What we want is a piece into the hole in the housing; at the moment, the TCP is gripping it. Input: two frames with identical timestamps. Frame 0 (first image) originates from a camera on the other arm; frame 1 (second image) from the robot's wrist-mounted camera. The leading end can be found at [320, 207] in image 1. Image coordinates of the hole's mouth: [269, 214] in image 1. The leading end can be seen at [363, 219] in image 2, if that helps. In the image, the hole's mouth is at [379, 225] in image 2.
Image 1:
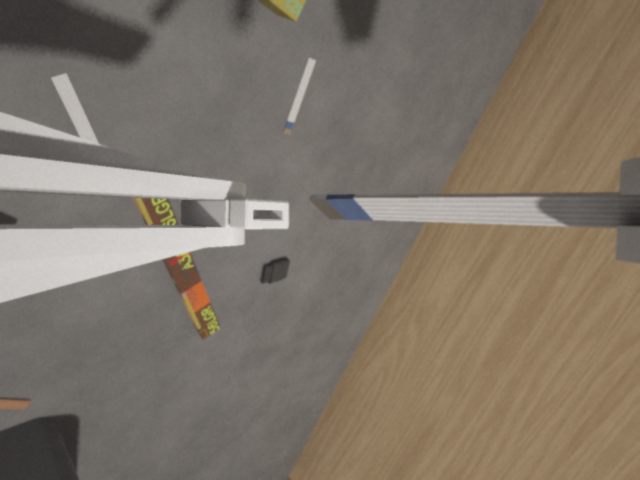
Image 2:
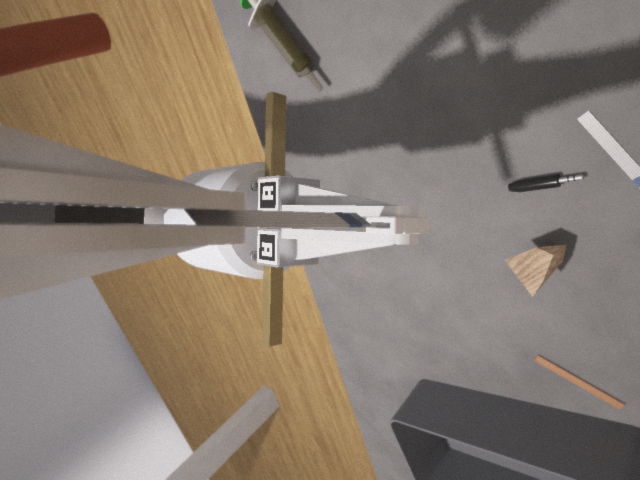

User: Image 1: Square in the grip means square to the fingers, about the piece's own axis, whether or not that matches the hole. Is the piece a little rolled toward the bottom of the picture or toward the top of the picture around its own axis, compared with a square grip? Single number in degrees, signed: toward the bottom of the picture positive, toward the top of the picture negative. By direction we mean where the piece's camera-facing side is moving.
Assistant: -30
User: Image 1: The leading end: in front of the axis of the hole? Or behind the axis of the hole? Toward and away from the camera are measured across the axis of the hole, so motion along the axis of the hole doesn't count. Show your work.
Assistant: Image 1: leading end at [320, 207], hole at [269, 214]
Image 2: leading end at [363, 219], hole at [379, 225]
Let g be the gap along the axis, d the offset away from image 1's camera, and s the offset downward in image 1
s ≈ -1.6 mm
In image 1 it looks 9.5 mm out along the axis: 0.69 g + 0.73 d + 0.01 s = 9.5
In image 2 it looks 5.1 mm out along the axis: 0.58 g - 0.81 d = 5.1
Solving: g = 11.6 mm, d = 2.0 mm
Answer: Behind
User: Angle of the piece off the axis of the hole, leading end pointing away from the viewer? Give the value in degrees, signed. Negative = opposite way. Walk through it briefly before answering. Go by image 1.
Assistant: Leading end at [320, 207]
30 mm back along its center line: [480, 209]
If it were straight, that would be at [482, 208]
The difference has a component of 1.3 px toward the viewer
At about 2.39 px/mm, that's 1.3 / 2.39 = 0.5 mm
Its tail end leans asin(0.5 / 30) = 1° that way, so its leading end points away from the viewer
Answer: +1
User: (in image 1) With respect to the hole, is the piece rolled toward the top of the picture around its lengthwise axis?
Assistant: Yes
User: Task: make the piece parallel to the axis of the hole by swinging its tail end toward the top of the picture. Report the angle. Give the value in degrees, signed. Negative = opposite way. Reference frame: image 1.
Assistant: 0
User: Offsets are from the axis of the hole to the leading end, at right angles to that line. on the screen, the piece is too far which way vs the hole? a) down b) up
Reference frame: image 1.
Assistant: b
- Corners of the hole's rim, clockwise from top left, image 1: [254, 209], [283, 210], [283, 219], [254, 219]
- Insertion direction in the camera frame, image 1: [-0.77, -0.05, 0.64]
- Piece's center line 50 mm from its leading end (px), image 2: [223, 217]
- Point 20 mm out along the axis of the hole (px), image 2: [340, 224]
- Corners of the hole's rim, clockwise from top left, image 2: [370, 221], [389, 222], [389, 228], [369, 227]
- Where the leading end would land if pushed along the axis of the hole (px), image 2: [384, 220]
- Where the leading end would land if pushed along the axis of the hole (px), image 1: [276, 207]
